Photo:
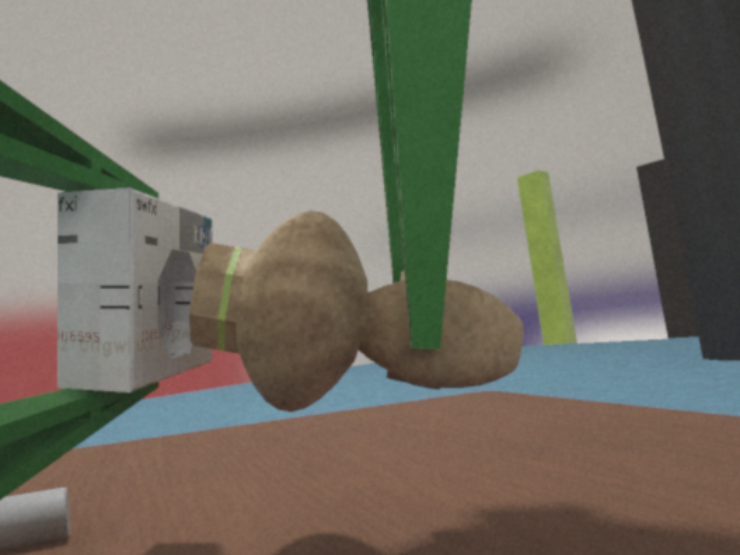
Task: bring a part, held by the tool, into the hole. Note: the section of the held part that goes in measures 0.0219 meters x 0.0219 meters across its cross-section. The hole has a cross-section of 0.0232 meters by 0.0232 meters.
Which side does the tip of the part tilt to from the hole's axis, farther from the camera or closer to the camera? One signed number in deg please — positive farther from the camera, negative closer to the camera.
-10
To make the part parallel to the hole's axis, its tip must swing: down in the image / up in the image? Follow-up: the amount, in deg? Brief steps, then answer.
Tip at [202, 294]
50 mm back along its center line: [438, 333]
If it were straight, that would be at [448, 295]
The difference has a component of 39.2 px down in the image
At about 5.05 px/mm, that's 39.2 / 5.05 = 7.8 mm
Its rear end leans asin(7.8 / 50) = 9° that way, so its tip points up in the image
Final answer: 9° down
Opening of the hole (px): [180, 303]
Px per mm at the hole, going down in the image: 4.5
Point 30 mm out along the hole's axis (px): [316, 304]
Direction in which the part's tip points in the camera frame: [-0.98, -0.16, 0.13]
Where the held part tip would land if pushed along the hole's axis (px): [180, 294]
